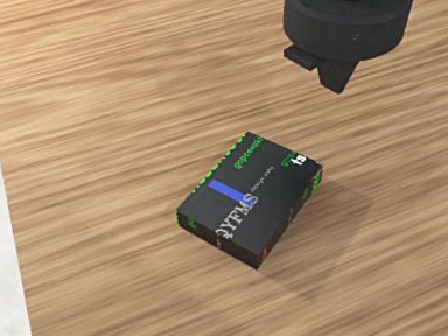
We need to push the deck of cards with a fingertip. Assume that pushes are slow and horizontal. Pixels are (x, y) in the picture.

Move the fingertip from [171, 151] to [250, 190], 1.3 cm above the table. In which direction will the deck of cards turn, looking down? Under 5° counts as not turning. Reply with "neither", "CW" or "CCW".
neither
